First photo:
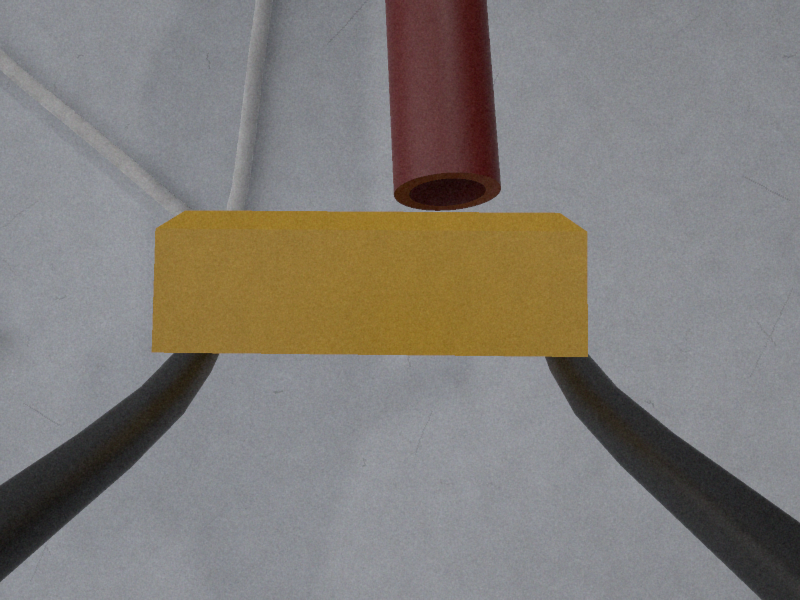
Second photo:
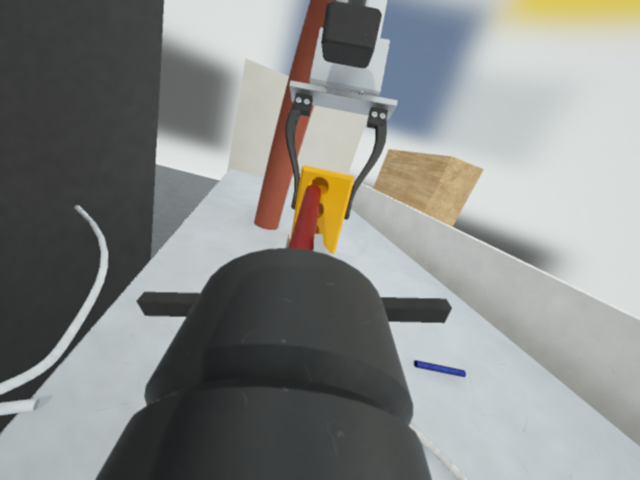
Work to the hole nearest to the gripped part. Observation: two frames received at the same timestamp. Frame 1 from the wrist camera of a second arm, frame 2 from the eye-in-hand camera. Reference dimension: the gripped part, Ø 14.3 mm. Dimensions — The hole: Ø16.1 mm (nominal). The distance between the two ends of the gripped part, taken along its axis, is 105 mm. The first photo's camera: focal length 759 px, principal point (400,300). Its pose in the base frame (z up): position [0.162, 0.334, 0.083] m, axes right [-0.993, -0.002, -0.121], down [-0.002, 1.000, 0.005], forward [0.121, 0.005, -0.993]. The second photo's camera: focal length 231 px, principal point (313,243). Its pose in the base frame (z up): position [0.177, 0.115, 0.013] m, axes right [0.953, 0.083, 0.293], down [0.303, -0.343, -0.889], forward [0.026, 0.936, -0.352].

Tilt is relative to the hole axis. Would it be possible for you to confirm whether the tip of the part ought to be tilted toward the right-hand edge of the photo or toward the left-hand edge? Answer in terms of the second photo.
It ought to be tilted toward the right-hand edge.

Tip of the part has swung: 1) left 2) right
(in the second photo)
1

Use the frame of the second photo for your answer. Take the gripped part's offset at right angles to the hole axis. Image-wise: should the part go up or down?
Up

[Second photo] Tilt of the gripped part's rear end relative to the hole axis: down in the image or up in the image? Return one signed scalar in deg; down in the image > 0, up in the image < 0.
9

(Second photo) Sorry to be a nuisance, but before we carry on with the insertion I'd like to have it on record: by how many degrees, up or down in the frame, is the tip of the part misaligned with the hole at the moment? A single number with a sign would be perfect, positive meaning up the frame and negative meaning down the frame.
+9°
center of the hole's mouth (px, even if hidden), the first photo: (417,227)
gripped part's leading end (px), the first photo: (447,192)
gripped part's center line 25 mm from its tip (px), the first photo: (437,24)
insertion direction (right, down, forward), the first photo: [-0.01, 1.00, -0.06]
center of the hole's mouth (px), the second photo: (319,186)
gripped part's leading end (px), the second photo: (313,192)
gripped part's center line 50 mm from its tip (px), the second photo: (307,218)
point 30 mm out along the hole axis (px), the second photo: (315,193)
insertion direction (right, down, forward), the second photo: [0.10, -0.40, 0.91]
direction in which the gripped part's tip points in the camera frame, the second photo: [0.08, -0.55, 0.83]
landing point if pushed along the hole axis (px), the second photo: (313,191)
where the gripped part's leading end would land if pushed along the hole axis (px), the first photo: (447,233)

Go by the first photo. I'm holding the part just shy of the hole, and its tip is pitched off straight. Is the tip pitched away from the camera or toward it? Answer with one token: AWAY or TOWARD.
TOWARD
